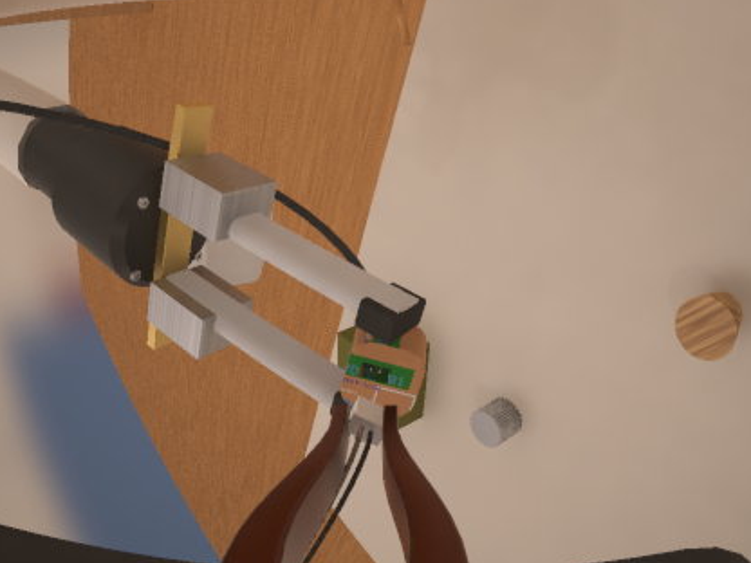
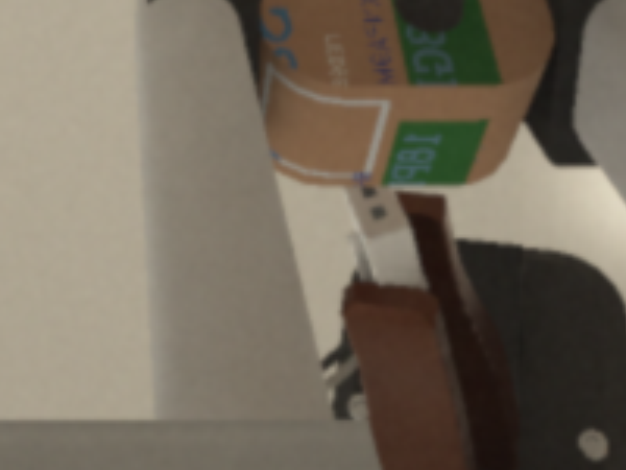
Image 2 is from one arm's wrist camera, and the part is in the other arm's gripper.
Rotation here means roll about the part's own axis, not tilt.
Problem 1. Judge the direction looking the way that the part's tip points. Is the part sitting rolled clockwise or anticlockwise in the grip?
clockwise

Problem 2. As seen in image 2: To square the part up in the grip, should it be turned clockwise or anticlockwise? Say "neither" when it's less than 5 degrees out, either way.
clockwise

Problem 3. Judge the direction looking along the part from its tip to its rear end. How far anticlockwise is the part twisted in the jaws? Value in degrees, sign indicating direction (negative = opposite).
28

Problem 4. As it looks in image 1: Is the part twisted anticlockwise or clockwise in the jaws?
clockwise
